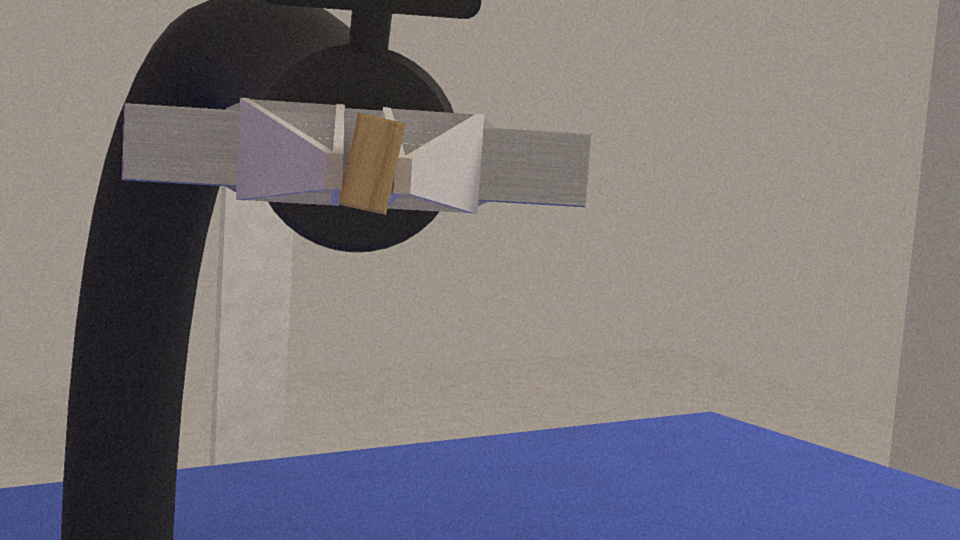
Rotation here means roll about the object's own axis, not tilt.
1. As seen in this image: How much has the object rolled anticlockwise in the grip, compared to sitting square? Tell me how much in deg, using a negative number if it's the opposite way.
-9
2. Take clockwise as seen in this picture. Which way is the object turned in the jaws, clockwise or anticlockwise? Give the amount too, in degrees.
Clockwise, 9°
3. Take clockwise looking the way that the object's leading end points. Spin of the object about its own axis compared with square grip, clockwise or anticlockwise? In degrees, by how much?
Anticlockwise, 9°
